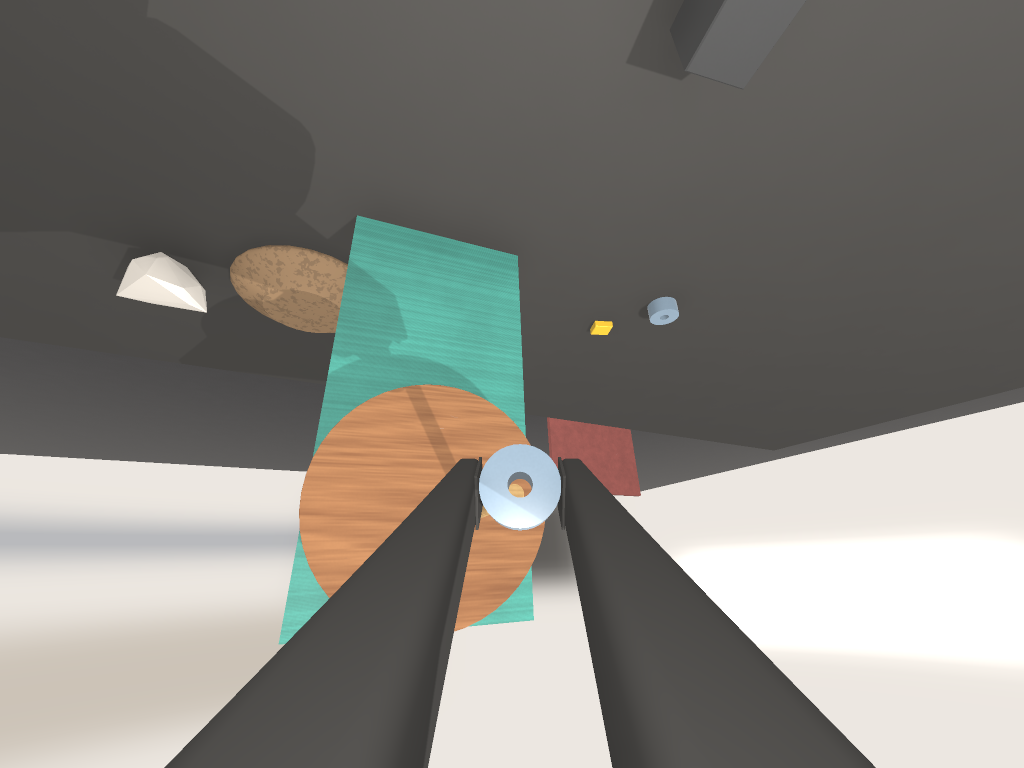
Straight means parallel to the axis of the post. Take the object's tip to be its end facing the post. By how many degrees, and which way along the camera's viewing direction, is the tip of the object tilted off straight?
21° away from the camera
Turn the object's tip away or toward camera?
toward
